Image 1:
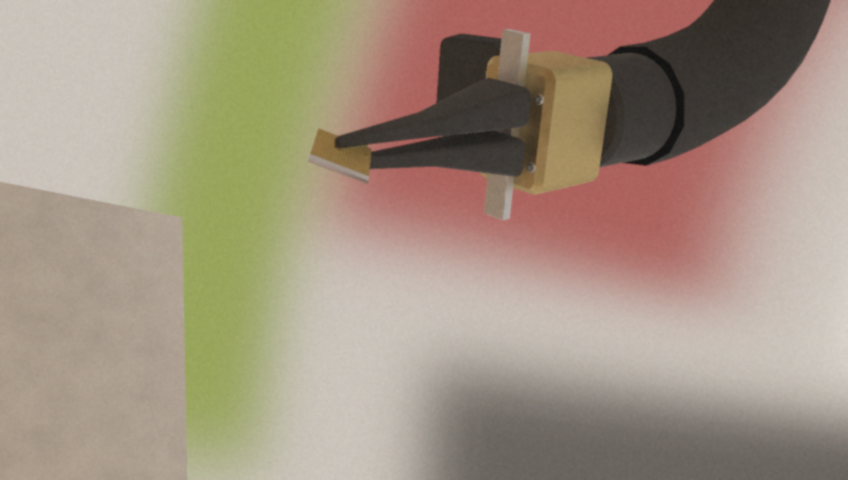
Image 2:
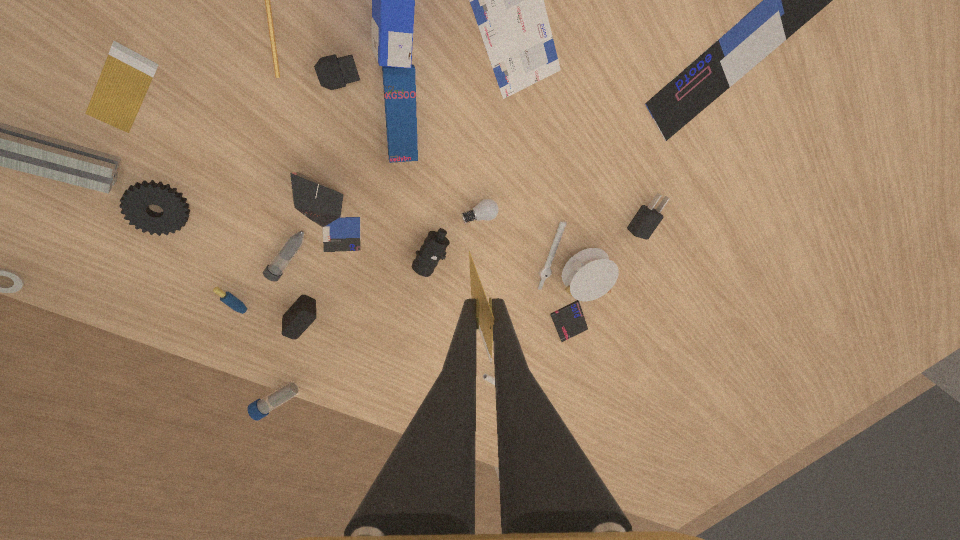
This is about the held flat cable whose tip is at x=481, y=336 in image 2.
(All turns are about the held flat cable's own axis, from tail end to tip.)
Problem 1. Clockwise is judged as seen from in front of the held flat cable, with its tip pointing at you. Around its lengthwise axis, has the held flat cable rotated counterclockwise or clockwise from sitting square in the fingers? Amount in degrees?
Clockwise, 17.7°
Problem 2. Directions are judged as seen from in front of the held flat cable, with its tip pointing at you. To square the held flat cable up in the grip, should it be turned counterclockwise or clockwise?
Counterclockwise
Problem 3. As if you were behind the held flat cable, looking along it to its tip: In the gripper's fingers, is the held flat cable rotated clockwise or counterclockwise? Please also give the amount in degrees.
Counterclockwise, 17.7°
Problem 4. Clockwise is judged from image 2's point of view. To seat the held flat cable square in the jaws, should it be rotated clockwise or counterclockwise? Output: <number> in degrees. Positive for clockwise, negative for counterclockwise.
17.7
